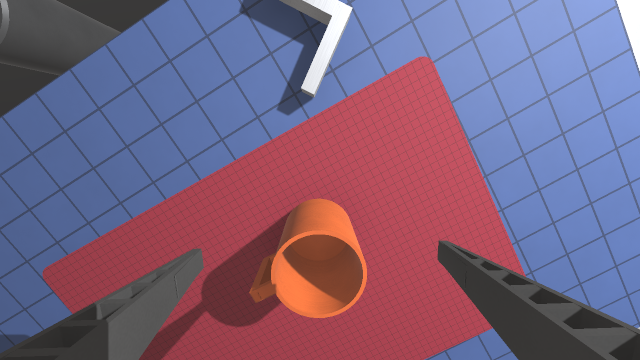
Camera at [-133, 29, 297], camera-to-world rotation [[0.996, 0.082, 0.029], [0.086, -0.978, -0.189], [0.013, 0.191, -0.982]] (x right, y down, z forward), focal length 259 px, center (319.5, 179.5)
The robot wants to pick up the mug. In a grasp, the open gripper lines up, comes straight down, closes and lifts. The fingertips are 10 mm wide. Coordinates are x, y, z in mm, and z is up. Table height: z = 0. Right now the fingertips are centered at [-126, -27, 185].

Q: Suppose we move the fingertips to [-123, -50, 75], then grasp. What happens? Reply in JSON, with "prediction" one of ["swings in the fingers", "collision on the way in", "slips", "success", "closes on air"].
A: {"prediction": "slips"}

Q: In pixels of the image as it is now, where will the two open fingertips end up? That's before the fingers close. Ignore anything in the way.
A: [258, 222] and [380, 218]

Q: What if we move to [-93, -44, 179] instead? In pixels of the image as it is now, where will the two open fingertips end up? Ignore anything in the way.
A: [273, 287] and [489, 280]

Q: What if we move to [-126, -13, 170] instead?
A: [215, 217] and [429, 210]
